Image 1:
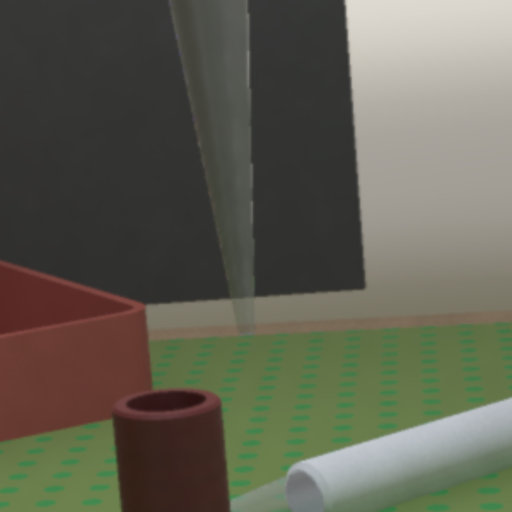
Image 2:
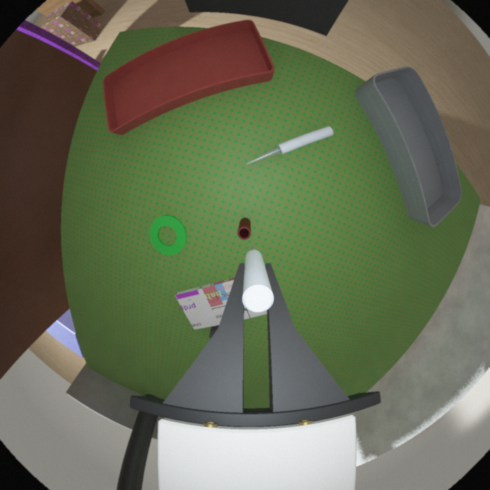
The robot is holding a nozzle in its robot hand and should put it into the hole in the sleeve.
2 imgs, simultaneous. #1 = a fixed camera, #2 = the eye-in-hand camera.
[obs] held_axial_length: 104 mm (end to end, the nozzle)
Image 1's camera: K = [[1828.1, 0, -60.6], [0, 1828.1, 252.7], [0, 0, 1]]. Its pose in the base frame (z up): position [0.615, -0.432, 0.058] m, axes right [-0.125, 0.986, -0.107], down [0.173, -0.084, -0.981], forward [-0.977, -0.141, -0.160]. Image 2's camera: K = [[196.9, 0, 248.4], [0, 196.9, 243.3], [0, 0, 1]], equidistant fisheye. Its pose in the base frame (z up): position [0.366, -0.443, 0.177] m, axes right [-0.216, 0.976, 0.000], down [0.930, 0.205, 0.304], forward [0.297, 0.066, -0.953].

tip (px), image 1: (246, 333)
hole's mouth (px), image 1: (166, 401)
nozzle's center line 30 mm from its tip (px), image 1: (215, 57)
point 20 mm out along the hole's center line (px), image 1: (150, 229)
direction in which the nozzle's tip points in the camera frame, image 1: [0.12, 0.99, 0.02]
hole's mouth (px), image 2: (244, 233)
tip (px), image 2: (252, 247)
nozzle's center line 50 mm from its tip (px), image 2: (254, 262)
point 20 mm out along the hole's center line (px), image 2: (243, 239)
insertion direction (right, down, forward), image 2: [0.00, -0.30, 0.95]
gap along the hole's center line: 0.90 cm
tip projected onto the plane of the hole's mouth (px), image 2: (252, 244)
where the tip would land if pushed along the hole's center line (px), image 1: (253, 414)
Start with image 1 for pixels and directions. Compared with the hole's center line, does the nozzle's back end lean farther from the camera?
yes
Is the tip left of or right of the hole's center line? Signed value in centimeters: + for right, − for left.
0.95
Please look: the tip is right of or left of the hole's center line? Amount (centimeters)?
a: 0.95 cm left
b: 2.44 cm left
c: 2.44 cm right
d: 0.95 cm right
d
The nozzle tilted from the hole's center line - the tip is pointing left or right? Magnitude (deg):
right, 2°
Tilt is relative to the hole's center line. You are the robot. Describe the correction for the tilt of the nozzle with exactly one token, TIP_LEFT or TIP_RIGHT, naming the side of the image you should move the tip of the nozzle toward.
TIP_LEFT
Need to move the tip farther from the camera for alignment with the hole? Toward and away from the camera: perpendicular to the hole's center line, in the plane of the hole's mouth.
yes
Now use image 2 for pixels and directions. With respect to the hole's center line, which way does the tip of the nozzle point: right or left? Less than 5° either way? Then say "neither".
neither
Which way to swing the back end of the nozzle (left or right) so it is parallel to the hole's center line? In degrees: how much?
0°
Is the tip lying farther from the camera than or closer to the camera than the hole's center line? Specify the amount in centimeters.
farther, 1.02 cm
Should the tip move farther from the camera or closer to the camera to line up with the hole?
closer
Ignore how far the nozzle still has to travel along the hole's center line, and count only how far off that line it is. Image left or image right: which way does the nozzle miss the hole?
Image right
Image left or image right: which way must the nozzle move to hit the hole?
Image left
